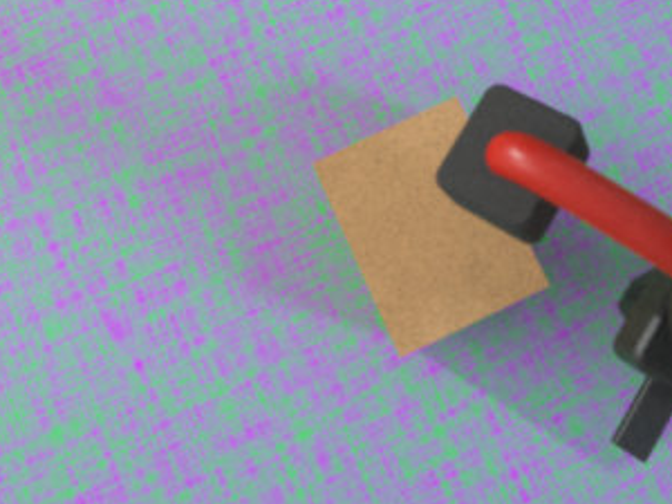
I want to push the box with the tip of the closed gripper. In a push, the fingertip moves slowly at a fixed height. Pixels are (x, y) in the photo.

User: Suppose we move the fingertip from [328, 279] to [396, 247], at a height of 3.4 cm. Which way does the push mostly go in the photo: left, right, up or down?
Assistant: right

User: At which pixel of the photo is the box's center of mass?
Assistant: [428, 227]

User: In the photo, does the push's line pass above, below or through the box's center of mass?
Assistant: Through it

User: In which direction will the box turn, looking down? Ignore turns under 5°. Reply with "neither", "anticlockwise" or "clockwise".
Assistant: neither
